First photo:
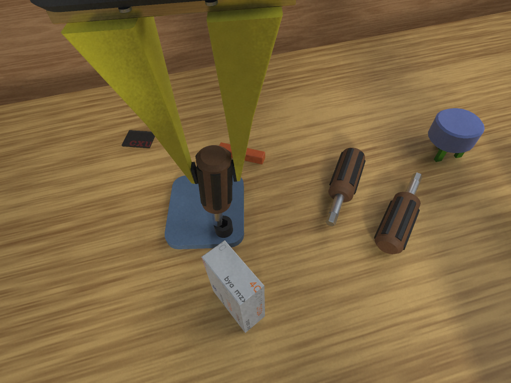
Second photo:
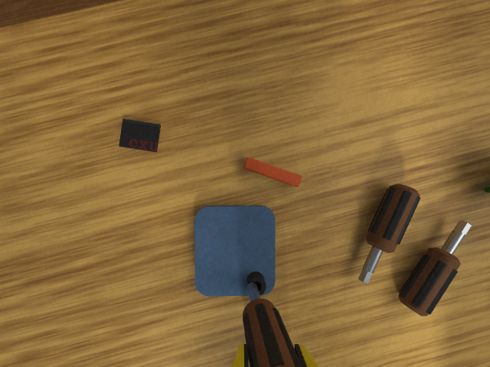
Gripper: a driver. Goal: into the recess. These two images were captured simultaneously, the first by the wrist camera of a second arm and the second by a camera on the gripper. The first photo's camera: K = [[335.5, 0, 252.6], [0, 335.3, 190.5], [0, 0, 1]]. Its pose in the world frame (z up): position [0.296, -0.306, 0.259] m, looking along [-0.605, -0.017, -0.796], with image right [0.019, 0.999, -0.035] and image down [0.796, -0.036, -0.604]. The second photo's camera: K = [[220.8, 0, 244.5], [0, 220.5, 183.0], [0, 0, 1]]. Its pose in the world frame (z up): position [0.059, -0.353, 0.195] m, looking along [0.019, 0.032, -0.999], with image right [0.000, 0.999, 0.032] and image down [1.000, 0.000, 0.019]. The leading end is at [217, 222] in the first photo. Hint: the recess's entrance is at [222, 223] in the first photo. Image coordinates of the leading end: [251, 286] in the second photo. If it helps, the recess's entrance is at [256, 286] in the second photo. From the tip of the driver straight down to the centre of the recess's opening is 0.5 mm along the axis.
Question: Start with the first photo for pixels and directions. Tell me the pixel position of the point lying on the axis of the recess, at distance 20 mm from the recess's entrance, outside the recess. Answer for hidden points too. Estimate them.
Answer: [220, 209]

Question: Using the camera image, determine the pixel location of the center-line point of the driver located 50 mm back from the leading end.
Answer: [215, 189]

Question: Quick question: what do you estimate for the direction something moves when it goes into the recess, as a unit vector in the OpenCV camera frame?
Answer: [0.04, 0.60, 0.80]

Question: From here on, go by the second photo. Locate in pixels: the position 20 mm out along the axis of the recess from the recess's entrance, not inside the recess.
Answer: [259, 300]

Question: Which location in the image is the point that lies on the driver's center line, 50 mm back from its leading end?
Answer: [264, 333]

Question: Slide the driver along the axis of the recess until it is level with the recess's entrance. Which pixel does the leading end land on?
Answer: [251, 286]

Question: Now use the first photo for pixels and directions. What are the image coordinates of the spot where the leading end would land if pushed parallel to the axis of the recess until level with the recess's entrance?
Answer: [217, 223]

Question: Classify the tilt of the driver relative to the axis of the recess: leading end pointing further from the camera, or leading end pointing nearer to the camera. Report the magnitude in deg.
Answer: further, 4 deg

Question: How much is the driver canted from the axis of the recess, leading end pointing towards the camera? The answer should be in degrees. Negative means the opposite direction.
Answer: -4

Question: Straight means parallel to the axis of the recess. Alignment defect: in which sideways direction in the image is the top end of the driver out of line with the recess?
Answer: Right

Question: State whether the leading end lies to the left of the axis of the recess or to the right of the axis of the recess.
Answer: left

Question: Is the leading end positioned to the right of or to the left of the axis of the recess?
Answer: left

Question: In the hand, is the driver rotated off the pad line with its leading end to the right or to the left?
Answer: left

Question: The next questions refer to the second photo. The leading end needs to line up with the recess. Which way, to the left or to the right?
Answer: right

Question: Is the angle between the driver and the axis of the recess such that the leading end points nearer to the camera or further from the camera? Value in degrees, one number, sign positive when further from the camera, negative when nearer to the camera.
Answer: -4
